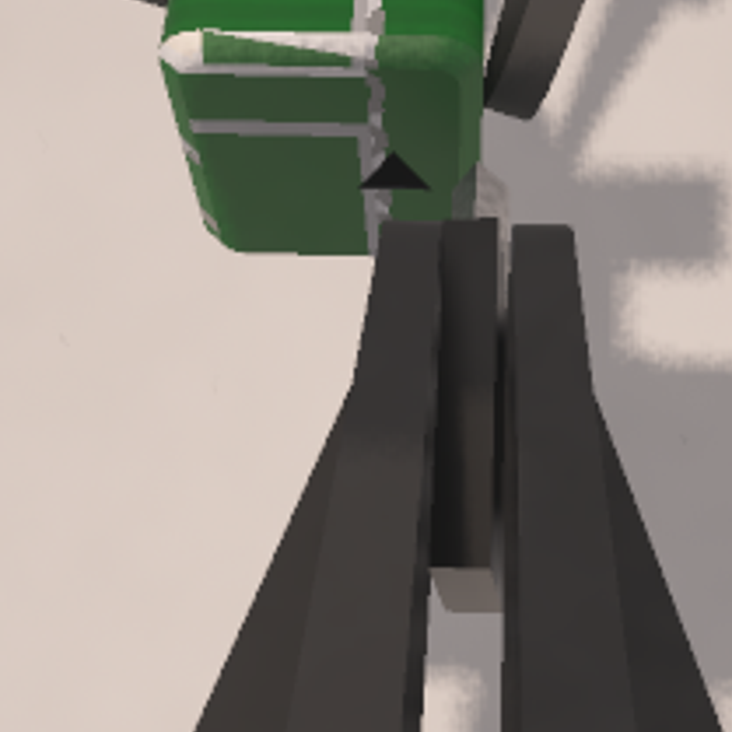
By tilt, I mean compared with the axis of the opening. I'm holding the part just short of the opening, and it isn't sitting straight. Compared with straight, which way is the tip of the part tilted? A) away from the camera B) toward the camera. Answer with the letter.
B
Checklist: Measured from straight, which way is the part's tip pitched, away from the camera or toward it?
The tip is pitched 2.6° toward the camera.
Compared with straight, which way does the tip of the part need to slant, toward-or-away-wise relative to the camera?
Away from the camera
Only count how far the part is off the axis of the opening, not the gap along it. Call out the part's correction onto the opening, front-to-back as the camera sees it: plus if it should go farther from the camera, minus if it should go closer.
+4 mm
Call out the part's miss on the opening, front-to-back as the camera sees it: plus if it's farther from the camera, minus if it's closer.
-4 mm
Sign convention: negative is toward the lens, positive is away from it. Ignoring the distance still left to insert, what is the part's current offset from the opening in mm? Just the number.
-4
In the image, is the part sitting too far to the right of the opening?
Yes
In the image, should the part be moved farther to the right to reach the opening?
No
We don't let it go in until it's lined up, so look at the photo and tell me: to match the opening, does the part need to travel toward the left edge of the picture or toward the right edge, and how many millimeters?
Toward the left edge, 7 mm
